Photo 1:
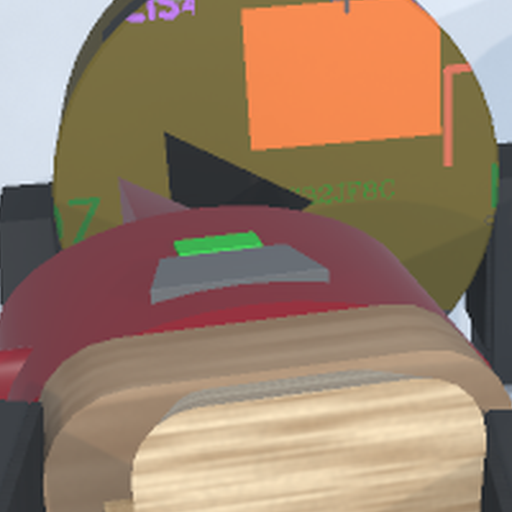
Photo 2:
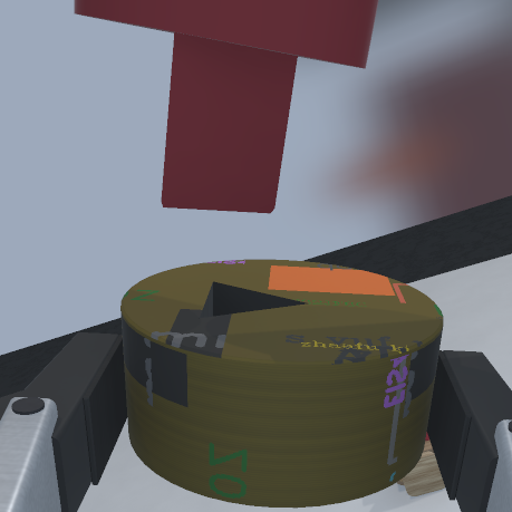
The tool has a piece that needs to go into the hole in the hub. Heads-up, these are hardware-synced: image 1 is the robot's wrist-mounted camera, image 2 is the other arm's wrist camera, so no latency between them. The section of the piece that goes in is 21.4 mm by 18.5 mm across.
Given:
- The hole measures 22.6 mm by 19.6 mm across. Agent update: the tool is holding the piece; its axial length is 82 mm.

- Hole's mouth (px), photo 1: (219, 210)
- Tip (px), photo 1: (174, 253)
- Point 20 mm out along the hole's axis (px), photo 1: (227, 255)
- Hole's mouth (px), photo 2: (241, 300)
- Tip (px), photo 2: (205, 202)
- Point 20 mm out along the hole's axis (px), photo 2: (243, 192)
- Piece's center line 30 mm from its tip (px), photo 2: (226, 12)
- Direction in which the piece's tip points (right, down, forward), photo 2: [-0.17, 0.88, 0.44]
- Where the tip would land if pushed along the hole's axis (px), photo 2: (206, 298)
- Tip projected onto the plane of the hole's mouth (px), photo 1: (171, 213)
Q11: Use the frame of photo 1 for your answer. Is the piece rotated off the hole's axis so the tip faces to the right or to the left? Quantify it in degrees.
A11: Left, 6.5°
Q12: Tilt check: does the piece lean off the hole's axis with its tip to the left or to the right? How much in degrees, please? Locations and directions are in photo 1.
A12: Left, 6.5°
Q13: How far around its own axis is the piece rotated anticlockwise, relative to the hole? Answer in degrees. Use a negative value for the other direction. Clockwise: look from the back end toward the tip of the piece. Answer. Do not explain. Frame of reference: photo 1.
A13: -0.3
